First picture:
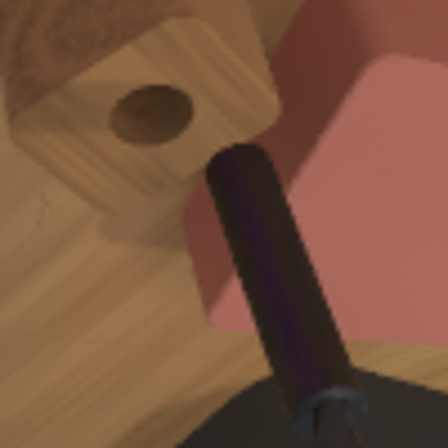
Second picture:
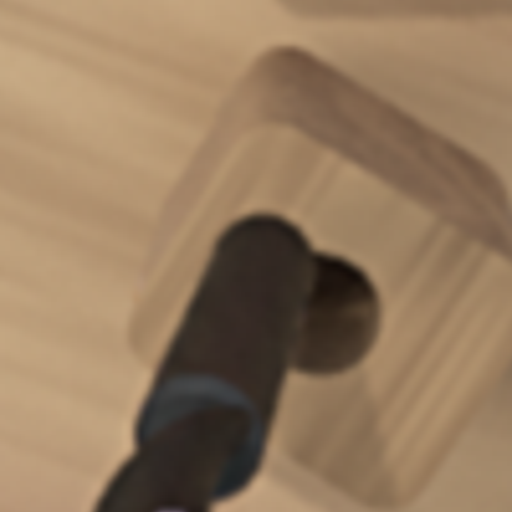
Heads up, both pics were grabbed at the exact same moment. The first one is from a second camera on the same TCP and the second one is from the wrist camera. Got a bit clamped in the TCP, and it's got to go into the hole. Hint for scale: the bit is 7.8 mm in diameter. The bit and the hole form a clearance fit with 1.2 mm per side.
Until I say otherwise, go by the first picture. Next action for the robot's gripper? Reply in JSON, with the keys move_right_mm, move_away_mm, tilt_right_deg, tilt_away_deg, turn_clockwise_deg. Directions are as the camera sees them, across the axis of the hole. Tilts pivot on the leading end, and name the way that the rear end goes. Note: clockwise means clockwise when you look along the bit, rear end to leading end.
{"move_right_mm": -8.1, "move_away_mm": -0.9, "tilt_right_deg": -2, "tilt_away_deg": 3, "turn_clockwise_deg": 0}
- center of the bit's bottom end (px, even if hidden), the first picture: (236, 163)
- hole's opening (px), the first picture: (151, 116)
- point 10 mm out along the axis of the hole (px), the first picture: (166, 179)
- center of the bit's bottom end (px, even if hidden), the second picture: (265, 260)
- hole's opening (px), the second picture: (318, 314)
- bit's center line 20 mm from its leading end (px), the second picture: (232, 349)
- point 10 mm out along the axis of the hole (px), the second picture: (316, 356)
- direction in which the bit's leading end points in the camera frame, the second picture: [0.19, -0.08, 0.98]
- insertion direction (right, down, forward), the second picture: [0.11, -0.08, 0.99]
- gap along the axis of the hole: 9.7 mm
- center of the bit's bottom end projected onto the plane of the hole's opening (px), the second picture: (269, 224)
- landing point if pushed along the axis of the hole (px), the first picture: (219, 104)
